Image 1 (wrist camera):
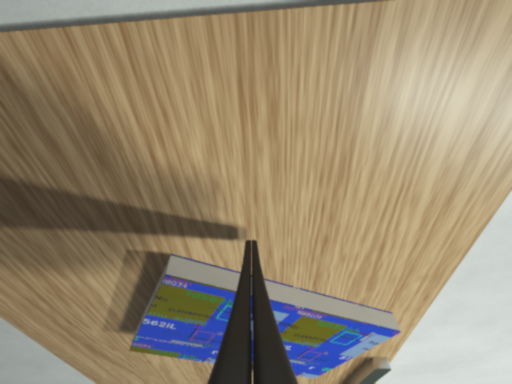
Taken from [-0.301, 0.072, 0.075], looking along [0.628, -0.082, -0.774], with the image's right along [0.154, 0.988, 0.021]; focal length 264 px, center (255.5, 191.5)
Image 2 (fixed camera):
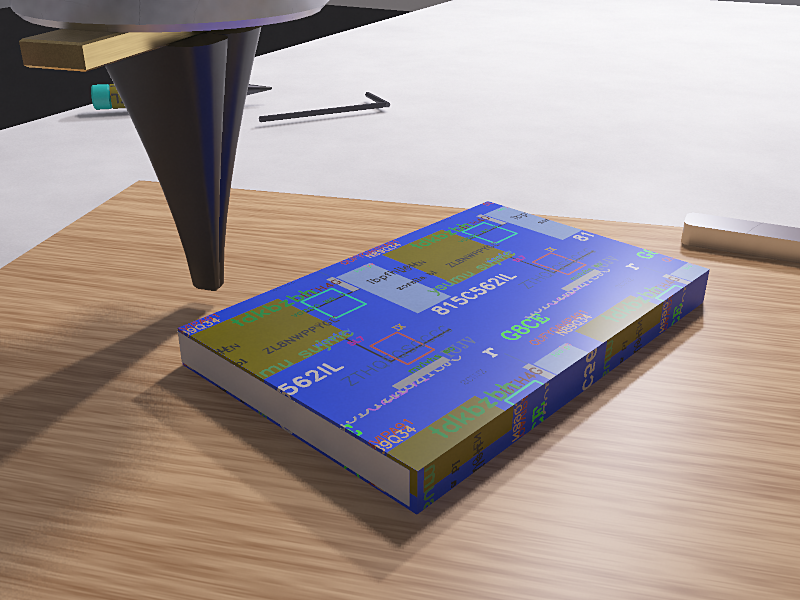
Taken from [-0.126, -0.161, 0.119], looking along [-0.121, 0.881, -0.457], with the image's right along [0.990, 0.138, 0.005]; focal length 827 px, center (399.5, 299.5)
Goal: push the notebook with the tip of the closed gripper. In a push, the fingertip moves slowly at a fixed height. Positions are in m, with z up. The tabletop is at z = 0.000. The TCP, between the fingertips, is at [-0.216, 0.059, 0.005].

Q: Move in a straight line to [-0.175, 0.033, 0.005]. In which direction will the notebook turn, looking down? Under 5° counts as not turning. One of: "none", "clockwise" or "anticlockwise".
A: anticlockwise
